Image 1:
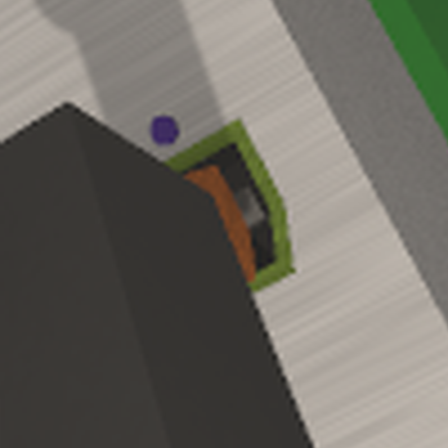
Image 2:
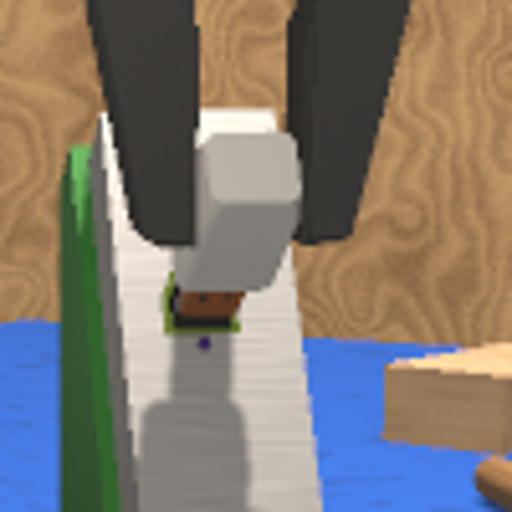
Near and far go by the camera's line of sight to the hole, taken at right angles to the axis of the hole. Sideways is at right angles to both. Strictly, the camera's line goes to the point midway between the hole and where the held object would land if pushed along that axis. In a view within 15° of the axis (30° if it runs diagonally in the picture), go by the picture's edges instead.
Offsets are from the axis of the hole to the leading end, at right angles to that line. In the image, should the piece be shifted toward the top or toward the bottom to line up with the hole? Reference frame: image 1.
Toward the top
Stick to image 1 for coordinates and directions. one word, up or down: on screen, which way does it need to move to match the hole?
up
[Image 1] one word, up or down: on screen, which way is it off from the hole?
down
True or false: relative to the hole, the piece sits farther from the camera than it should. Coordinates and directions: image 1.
True
